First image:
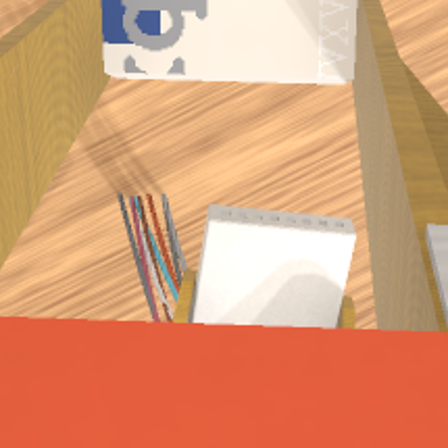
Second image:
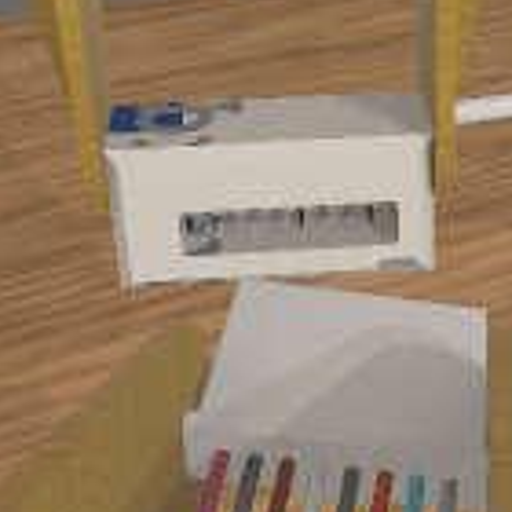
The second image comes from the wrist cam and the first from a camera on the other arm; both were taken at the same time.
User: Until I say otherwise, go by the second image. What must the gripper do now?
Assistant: Tilt the held connector's tail end 9° to the right, pivoting on its leading end. Twist it 7° anticlockwise, as seen from its tail end. Move the held connector 7.3 mm to the left and 3.6 mm further from the camera. Then push it straight in.
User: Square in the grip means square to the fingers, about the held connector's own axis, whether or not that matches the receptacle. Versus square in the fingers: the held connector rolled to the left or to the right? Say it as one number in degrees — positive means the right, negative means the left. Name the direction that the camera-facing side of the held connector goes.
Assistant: 7
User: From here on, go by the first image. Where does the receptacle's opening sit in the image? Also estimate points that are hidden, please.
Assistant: (245, 61)
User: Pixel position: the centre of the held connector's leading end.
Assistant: (282, 218)
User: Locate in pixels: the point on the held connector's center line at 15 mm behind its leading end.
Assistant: (268, 289)
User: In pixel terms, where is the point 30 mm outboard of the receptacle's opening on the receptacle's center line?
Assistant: (245, 212)
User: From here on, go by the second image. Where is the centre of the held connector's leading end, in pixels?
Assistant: (361, 314)
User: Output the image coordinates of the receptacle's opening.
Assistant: (290, 229)
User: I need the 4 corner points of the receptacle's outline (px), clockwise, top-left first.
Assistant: (178, 213), (397, 200), (398, 244), (182, 256)
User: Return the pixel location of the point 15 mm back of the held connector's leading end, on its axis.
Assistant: (348, 392)
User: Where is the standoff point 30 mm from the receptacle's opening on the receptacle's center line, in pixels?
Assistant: (297, 355)
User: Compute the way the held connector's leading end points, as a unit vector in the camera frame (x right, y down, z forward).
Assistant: [0.06, -0.52, 0.85]
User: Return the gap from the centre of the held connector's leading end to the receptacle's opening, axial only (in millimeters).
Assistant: 28.6
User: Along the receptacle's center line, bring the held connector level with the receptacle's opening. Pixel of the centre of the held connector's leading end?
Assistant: (344, 198)
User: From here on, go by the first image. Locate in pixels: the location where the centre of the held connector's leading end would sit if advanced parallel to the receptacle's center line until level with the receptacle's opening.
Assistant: (285, 70)
